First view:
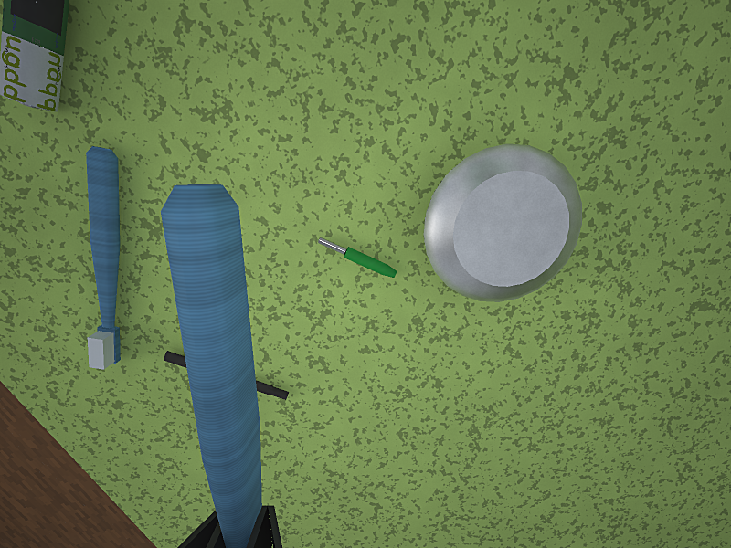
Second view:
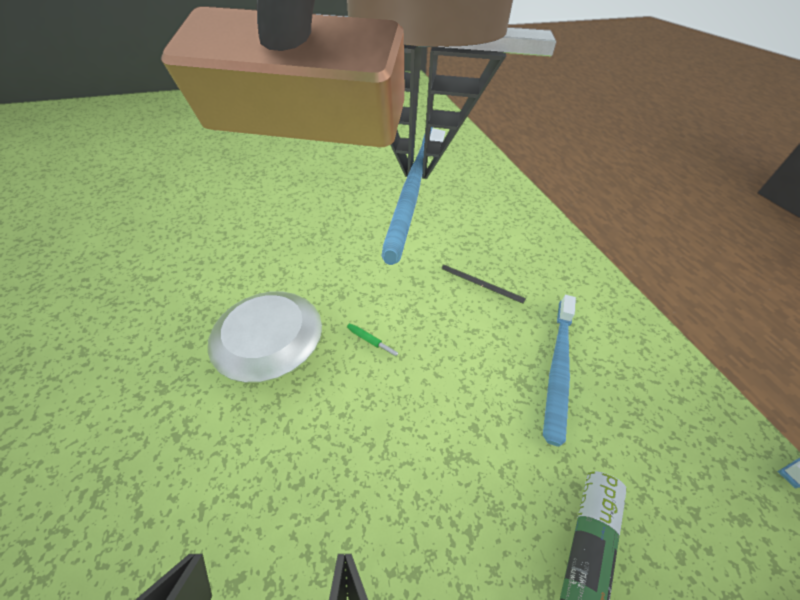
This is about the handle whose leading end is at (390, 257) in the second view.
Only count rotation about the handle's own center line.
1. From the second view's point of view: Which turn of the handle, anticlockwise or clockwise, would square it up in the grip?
anticlockwise
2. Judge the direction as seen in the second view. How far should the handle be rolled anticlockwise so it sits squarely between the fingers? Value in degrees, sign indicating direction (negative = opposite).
7.1
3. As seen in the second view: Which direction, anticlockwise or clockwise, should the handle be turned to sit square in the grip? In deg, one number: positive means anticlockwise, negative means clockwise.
7.1
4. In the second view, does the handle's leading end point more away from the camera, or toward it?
toward
